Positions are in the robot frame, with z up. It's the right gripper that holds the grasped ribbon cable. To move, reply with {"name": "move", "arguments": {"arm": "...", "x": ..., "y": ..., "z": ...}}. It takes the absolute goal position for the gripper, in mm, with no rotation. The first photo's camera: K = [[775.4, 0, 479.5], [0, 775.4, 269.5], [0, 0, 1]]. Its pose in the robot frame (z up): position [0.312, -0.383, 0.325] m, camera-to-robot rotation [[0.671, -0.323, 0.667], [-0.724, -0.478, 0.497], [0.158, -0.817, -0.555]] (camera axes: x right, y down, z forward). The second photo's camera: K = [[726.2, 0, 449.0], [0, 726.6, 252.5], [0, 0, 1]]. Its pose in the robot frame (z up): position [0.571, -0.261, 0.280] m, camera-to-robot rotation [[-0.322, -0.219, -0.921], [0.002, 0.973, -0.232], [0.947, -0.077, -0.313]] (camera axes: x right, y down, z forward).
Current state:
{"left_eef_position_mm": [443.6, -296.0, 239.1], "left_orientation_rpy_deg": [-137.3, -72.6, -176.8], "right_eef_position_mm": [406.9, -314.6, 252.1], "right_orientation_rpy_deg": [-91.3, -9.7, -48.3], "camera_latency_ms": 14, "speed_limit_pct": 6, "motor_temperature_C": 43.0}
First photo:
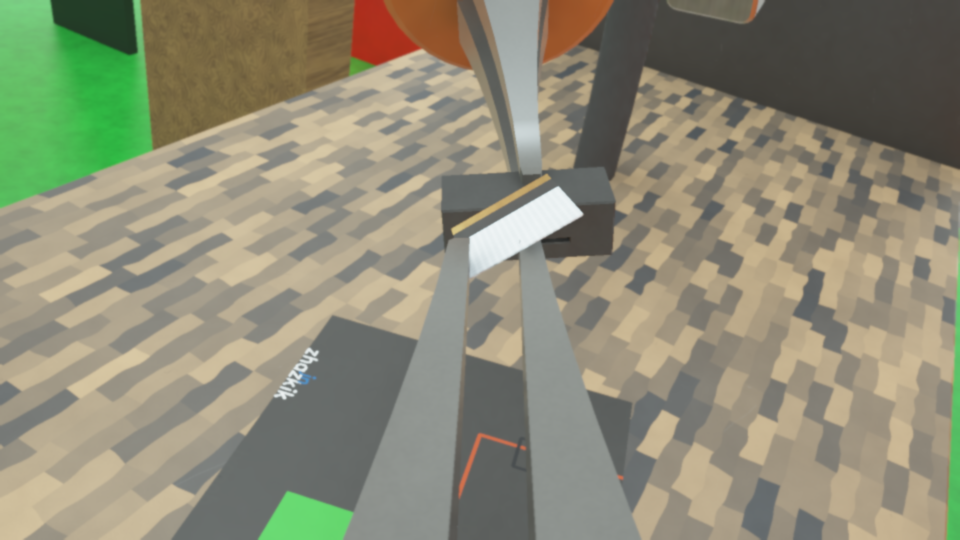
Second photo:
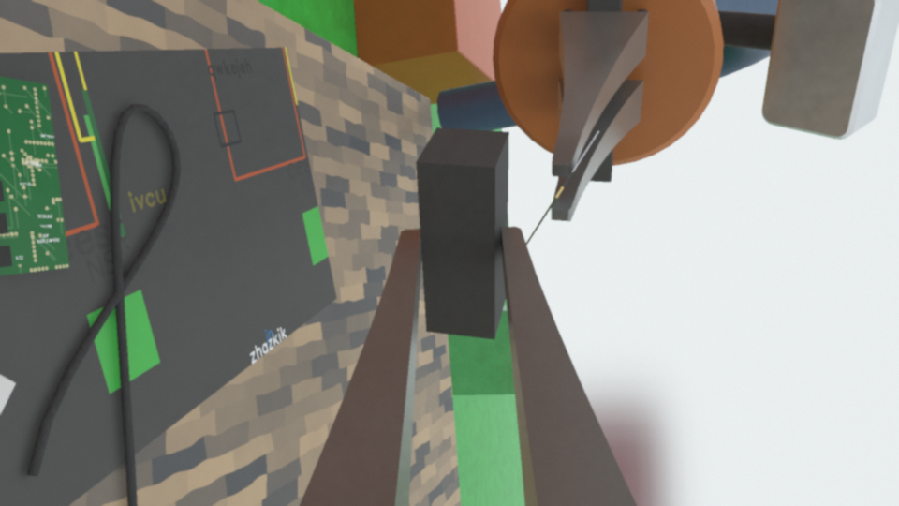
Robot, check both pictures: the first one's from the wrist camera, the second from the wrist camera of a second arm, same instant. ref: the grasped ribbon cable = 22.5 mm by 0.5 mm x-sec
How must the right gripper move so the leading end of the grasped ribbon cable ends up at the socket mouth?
{"name": "move", "arguments": {"arm": "right", "x": 415.5, "y": -315.2, "z": 239.4}}
